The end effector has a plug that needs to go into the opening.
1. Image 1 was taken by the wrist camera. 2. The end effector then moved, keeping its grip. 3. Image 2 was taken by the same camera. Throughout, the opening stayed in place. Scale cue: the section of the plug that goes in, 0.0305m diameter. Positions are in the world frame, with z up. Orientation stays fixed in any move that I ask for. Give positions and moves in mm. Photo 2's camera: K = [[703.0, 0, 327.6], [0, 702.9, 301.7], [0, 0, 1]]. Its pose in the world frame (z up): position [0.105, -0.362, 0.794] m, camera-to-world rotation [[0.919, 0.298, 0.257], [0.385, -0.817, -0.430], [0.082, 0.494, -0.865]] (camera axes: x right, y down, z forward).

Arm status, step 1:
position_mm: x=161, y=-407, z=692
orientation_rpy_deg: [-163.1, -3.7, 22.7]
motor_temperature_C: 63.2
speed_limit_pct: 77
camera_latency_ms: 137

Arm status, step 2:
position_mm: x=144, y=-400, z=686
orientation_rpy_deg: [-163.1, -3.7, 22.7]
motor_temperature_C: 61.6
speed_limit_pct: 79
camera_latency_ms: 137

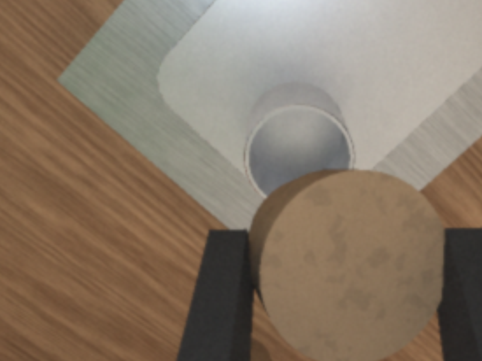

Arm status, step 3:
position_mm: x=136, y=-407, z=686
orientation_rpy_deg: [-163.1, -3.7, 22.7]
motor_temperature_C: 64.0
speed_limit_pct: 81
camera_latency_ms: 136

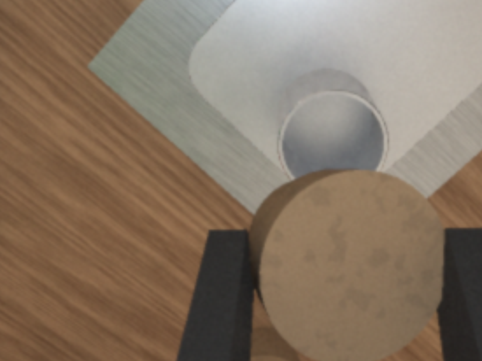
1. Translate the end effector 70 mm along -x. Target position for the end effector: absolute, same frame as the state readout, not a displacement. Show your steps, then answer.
Now at x=136, y=-407, z=686
Move by x=-70, y=0, z=0
x: 136 - 70 = 66
y: -407 + 0 = -407
z: 686 + 0 = 686
=> x=66, y=-407, z=686
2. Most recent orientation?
[-163.1, -3.7, 22.7]
